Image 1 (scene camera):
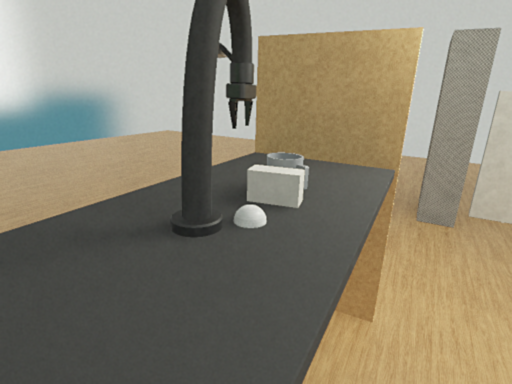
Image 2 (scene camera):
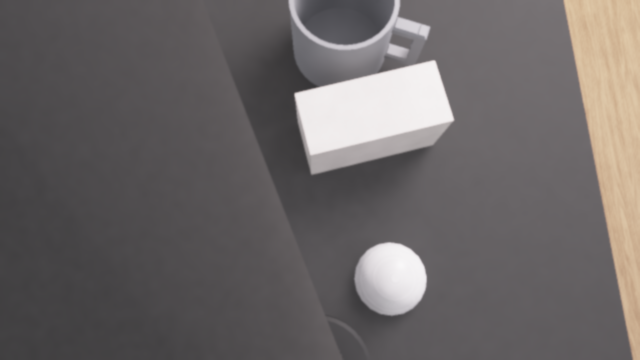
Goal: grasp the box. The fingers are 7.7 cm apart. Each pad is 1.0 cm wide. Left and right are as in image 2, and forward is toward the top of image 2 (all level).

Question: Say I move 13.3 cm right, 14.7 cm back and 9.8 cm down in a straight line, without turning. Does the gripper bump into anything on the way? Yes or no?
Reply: Yes
